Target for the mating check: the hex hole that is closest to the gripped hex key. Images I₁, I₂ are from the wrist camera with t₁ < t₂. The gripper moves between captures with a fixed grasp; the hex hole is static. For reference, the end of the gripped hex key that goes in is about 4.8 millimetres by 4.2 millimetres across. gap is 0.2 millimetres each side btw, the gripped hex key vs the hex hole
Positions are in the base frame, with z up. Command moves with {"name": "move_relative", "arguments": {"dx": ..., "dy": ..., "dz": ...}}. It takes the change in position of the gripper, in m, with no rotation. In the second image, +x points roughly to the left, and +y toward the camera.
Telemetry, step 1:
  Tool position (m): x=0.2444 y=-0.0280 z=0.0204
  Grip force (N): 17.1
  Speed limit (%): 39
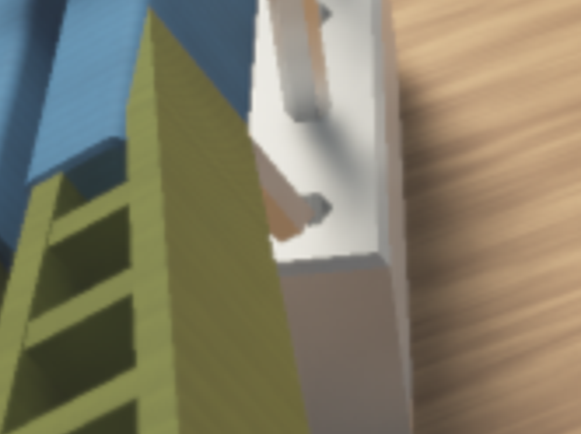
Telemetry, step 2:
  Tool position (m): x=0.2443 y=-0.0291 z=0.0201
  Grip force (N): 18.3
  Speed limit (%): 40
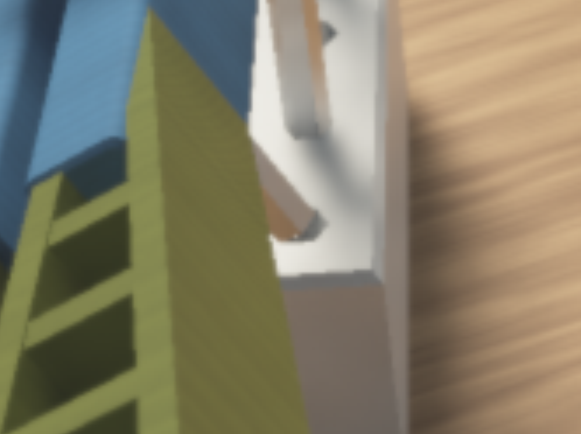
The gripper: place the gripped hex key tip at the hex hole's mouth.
{"name": "move_relative", "arguments": {"dx": 0.0000, "dy": -0.0042, "dz": -0.0038}}
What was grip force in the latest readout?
18.3 N
